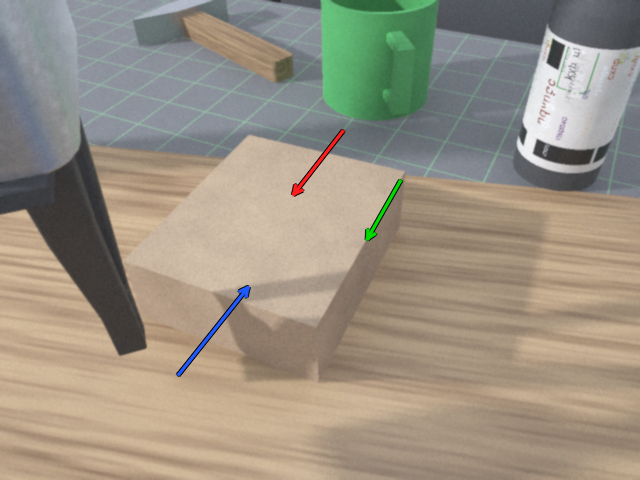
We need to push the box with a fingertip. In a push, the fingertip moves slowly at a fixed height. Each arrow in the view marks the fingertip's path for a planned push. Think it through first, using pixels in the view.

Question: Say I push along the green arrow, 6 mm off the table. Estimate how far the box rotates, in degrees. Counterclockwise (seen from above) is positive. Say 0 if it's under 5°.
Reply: Center of mass: [278, 241]
Path: [400, 180] to [367, 238]
Looking along the push, its line passes 39 mm left of the center of mass.
Pushing on the left turns it clockwise.
Answer: -15
